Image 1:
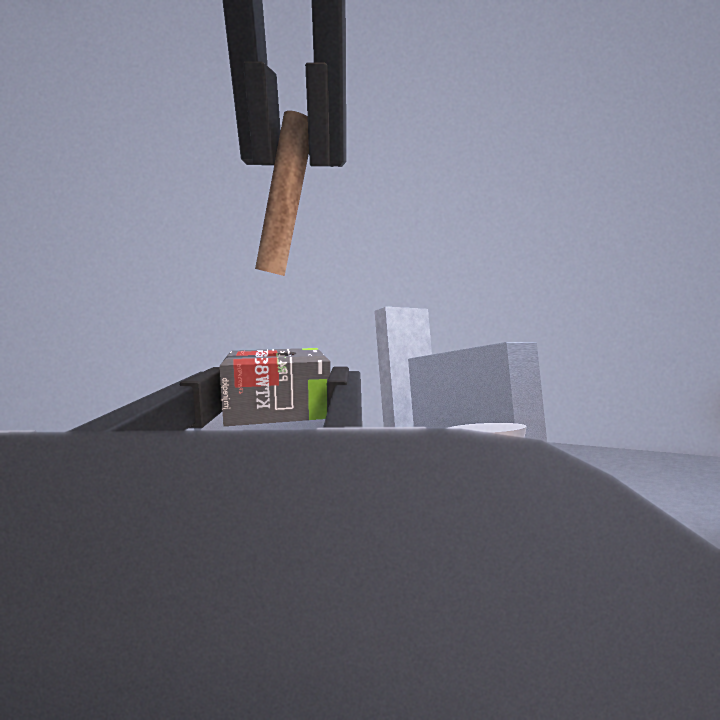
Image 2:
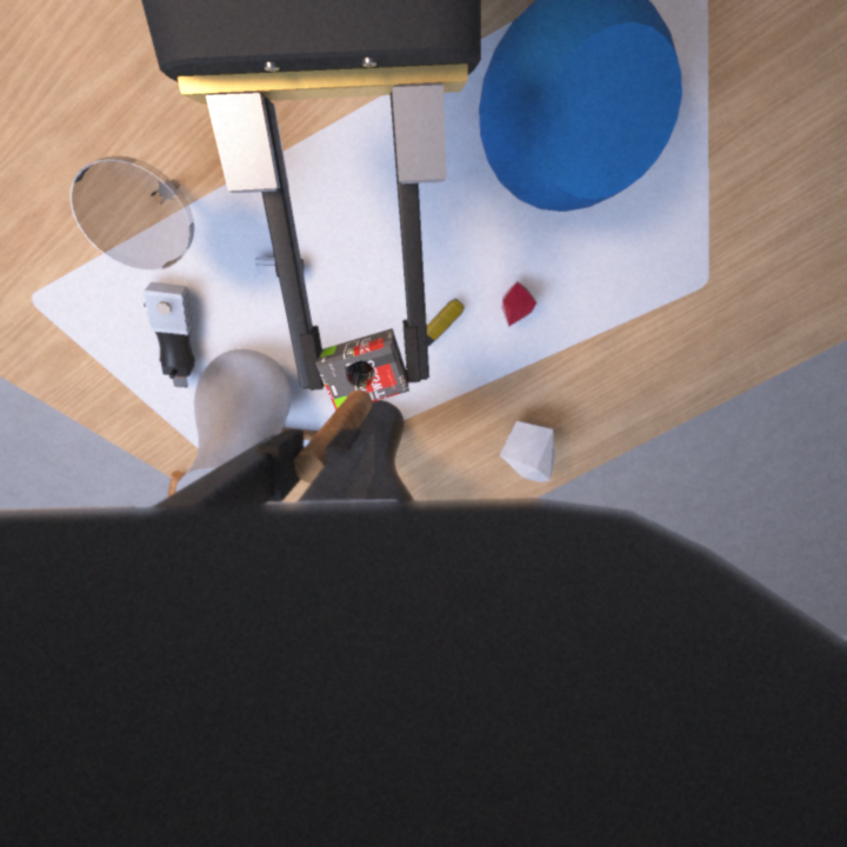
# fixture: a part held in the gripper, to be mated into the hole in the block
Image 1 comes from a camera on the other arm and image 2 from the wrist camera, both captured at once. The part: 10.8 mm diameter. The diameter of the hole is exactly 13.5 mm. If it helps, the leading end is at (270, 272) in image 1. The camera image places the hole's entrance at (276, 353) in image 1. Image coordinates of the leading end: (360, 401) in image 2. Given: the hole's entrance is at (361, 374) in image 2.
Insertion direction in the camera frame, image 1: [0.00, 0.99, 0.17]
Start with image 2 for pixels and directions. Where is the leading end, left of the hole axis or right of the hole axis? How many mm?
Right, 2 mm
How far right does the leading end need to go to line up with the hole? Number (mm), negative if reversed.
-2
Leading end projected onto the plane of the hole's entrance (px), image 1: (273, 353)
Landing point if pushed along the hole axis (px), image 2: (364, 376)
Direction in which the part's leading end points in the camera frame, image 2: [0.16, -0.45, 0.88]
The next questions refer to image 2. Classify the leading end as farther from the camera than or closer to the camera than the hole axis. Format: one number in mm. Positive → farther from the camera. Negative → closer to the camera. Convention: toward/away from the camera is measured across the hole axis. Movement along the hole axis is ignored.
0
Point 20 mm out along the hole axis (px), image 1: (274, 300)
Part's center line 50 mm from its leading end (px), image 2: (313, 463)
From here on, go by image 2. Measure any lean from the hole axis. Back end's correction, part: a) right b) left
a
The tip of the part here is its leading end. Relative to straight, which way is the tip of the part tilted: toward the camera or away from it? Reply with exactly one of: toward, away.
toward
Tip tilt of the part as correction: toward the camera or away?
As correction, the tip should be tilted 3° away from the camera.
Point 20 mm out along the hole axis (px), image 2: (358, 390)
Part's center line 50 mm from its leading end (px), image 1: (297, 129)
